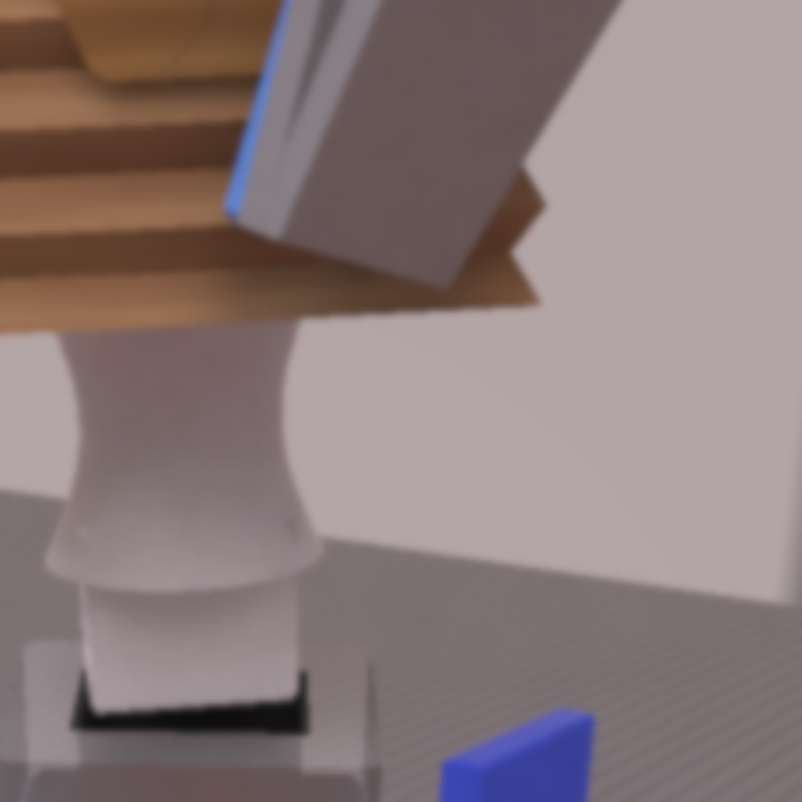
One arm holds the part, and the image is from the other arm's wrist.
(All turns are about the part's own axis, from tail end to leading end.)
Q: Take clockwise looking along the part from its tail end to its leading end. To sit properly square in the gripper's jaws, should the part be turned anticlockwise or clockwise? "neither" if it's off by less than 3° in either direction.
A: Anticlockwise

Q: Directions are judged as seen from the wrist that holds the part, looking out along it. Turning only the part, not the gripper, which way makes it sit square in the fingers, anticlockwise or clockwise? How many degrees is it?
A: 20° anticlockwise

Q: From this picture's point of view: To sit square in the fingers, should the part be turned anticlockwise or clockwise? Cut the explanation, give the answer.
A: Anticlockwise
